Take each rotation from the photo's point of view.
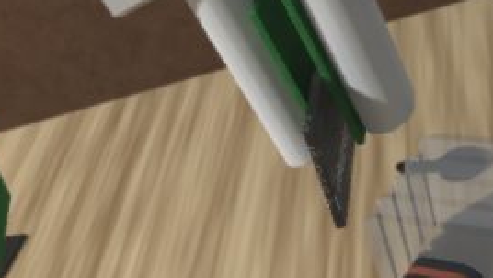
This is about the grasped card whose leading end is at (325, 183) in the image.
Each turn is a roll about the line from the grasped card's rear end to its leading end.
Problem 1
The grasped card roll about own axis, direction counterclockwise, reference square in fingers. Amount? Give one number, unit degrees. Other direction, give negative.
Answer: -10

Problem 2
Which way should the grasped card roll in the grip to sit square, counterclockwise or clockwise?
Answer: Counterclockwise

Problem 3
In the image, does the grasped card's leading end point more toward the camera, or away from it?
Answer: Toward
